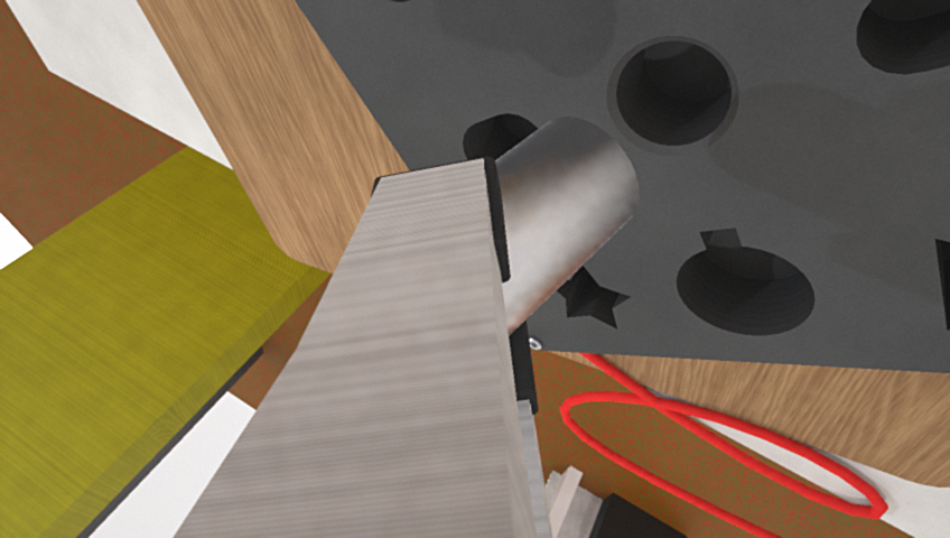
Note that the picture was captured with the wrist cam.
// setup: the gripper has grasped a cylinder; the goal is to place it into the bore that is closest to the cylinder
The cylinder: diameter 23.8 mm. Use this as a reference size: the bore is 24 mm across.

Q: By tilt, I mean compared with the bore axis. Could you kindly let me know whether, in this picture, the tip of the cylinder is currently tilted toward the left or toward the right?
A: The tip is tilted toward the right.

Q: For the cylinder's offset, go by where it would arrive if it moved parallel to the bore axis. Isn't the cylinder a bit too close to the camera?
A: No

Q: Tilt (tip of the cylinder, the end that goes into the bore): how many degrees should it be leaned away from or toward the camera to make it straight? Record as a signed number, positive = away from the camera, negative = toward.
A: 7.6°

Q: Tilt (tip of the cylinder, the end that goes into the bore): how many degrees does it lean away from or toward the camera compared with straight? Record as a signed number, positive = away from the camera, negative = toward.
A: -7.6°

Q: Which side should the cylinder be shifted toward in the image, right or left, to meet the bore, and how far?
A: Right, 6.4 mm

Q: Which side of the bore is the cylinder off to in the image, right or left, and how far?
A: Left, 6.4 mm
